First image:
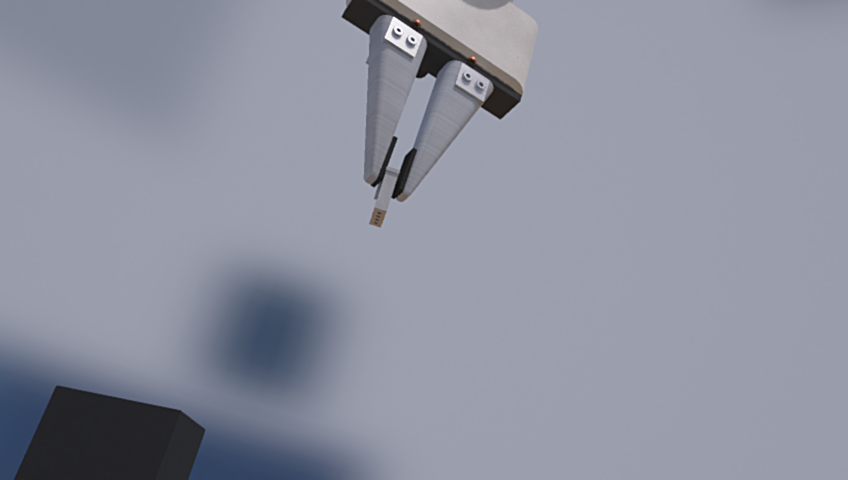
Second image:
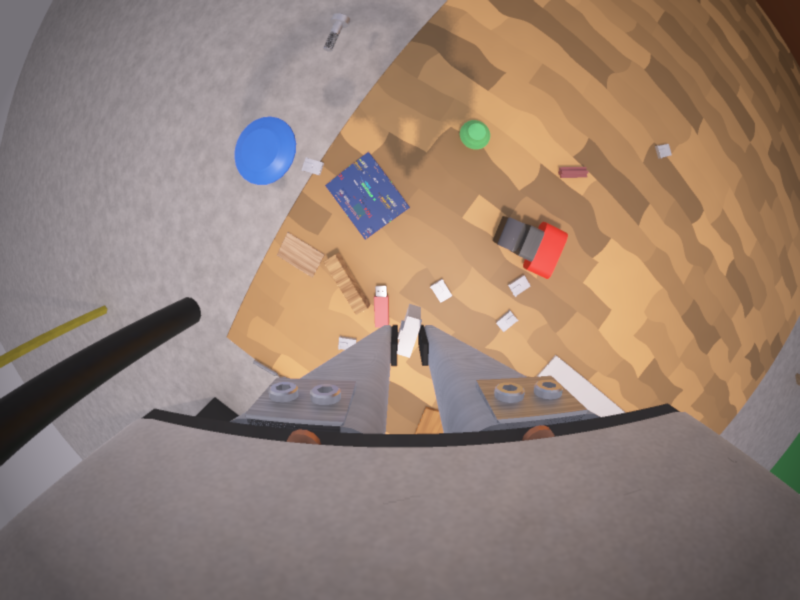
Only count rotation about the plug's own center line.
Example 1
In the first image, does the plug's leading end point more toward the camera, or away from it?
toward

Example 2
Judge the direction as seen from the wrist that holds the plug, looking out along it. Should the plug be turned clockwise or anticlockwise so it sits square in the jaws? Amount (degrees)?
anticlockwise, 17 deg

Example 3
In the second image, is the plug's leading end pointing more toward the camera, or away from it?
away
